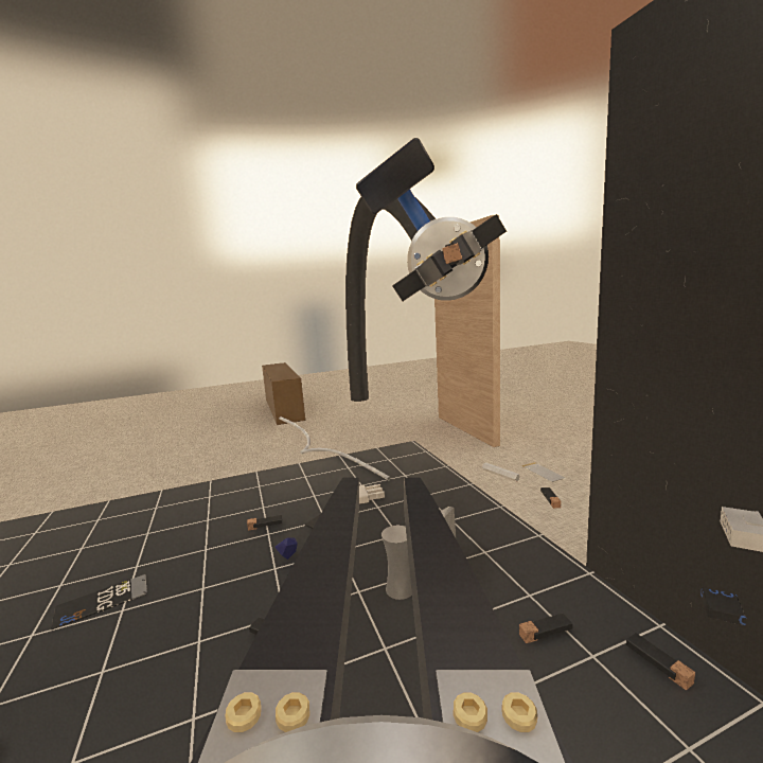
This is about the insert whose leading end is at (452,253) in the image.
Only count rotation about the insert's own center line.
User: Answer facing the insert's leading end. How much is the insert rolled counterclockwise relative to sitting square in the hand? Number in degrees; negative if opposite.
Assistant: -17
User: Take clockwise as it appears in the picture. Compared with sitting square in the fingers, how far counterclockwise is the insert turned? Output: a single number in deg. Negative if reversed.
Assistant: -17
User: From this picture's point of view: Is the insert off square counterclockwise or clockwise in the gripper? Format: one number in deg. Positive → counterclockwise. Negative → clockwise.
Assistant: -17
